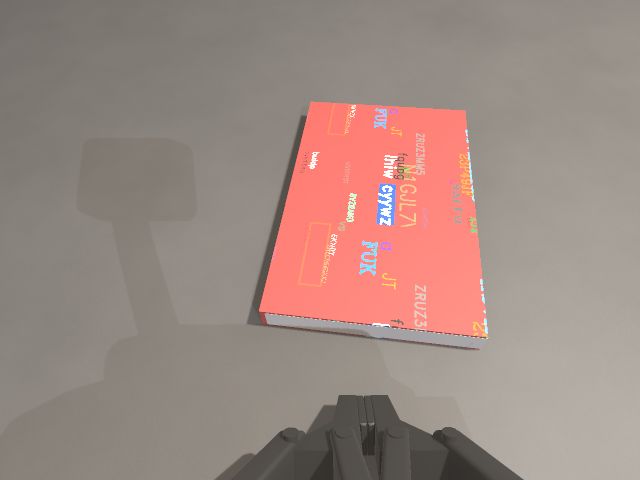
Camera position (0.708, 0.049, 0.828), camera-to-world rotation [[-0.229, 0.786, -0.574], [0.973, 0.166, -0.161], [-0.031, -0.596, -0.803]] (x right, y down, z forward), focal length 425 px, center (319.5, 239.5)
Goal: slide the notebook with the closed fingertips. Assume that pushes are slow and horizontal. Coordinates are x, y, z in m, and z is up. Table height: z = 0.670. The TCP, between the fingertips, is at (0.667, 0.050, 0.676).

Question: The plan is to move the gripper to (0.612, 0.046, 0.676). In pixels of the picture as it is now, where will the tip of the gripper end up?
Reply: (375, 273)

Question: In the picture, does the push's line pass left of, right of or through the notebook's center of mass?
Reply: Through it

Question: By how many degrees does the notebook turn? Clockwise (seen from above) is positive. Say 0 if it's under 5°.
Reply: 0

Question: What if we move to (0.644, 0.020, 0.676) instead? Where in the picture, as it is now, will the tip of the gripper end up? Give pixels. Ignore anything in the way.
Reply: (295, 330)
